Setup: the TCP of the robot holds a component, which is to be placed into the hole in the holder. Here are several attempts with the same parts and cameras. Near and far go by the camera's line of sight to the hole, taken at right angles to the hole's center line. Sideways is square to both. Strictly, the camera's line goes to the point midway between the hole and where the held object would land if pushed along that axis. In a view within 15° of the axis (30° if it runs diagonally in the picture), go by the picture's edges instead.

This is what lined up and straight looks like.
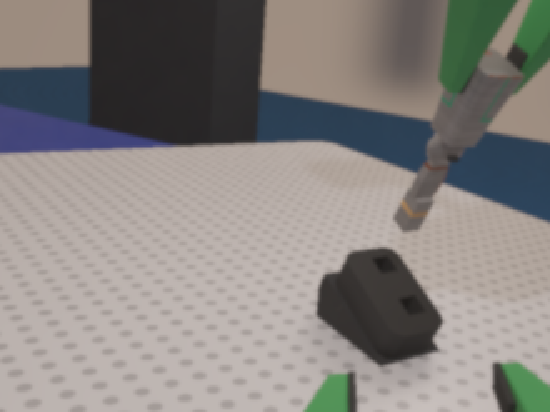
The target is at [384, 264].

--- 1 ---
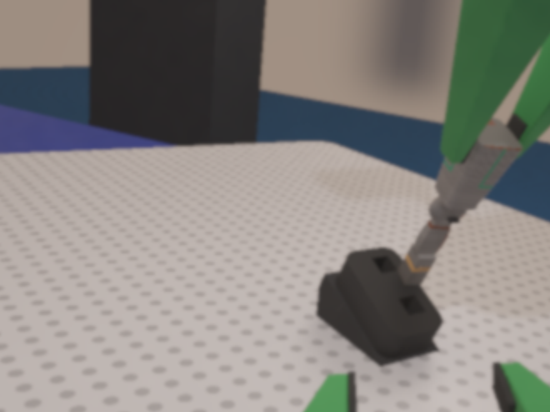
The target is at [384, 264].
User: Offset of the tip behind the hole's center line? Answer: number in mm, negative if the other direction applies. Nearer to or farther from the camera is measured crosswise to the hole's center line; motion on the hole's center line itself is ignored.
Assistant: -1
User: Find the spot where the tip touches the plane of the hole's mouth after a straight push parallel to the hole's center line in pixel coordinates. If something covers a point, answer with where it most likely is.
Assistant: [408, 279]

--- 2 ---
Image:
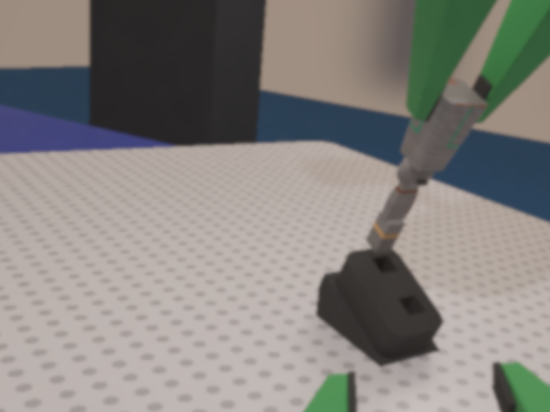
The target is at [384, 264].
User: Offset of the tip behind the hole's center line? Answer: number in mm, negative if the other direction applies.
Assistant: 1
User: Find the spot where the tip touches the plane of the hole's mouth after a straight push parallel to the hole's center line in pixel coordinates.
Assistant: [372, 256]

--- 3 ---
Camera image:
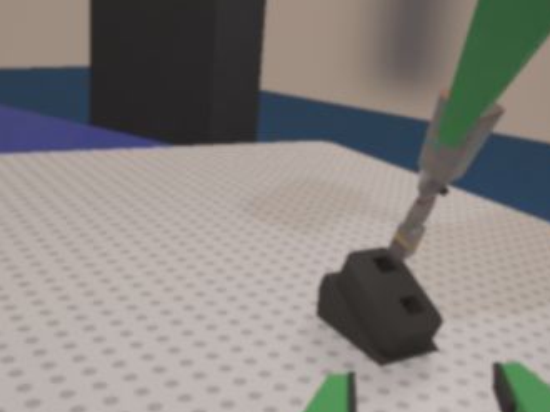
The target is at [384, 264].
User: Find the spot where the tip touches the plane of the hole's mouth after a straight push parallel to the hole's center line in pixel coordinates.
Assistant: [392, 266]

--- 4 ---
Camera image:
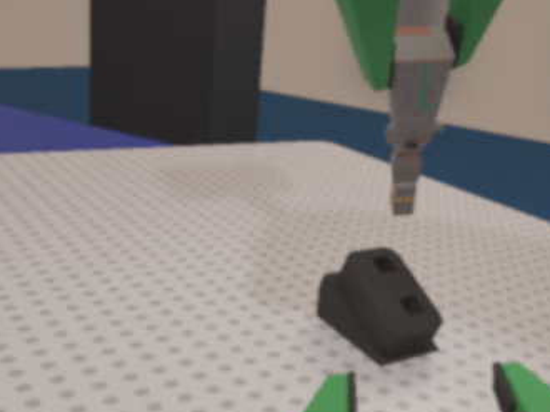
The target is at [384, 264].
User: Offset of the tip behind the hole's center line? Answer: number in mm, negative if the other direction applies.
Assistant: -2
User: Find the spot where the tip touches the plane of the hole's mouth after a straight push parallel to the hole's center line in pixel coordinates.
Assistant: [373, 261]

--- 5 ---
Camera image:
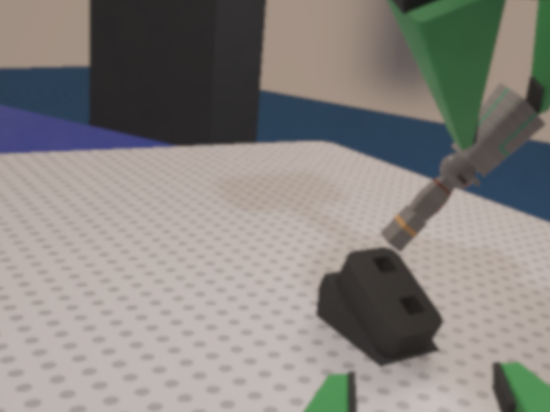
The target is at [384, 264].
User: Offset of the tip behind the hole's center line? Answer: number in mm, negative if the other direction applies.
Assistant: -3
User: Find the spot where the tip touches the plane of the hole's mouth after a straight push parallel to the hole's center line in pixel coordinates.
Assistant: [377, 266]

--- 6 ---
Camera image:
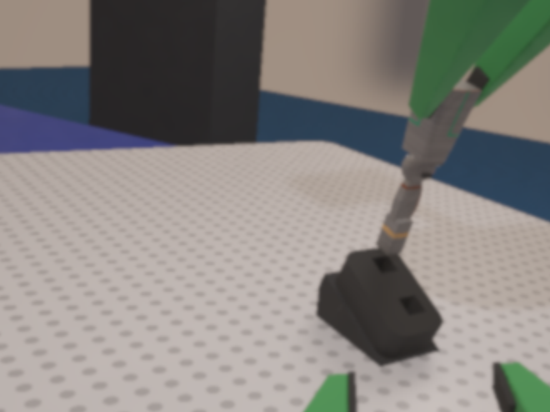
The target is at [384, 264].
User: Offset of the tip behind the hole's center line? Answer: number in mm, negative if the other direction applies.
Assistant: 5
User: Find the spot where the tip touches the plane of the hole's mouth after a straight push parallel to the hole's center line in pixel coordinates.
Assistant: [384, 256]
